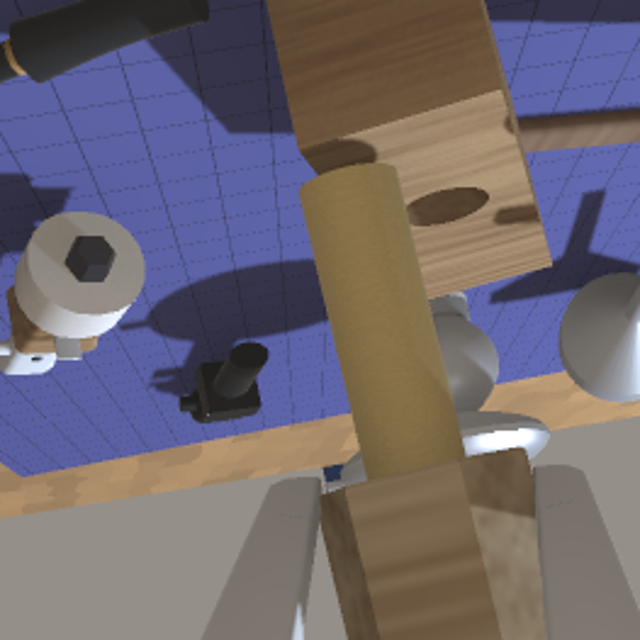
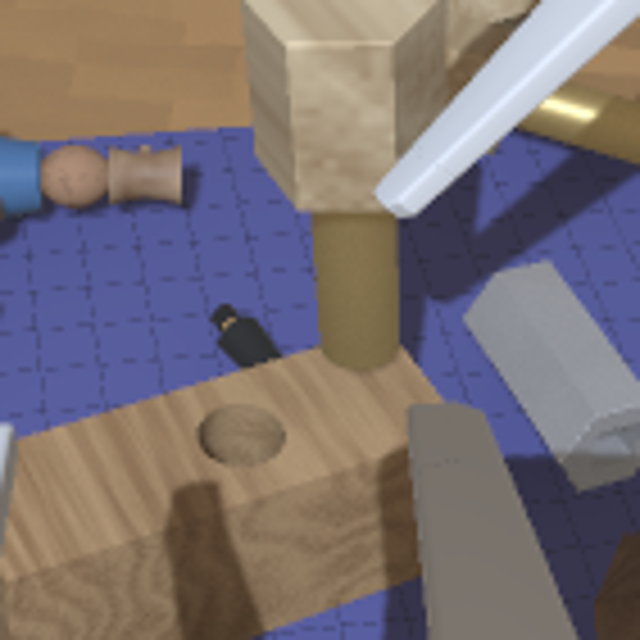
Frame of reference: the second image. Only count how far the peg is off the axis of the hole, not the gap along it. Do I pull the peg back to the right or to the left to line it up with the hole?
left
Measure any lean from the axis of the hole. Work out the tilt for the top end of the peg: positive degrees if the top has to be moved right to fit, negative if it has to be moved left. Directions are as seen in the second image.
+6°
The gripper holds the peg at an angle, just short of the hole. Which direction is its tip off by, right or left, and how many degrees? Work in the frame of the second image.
Right, 6 degrees
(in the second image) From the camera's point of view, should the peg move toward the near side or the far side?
Toward the near side.
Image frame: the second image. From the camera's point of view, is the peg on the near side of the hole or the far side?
The far side.
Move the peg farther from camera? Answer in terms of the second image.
No
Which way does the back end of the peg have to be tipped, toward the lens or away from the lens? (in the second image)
Away from the lens
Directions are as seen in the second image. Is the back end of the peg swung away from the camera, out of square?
No
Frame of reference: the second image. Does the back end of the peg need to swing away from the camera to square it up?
Yes
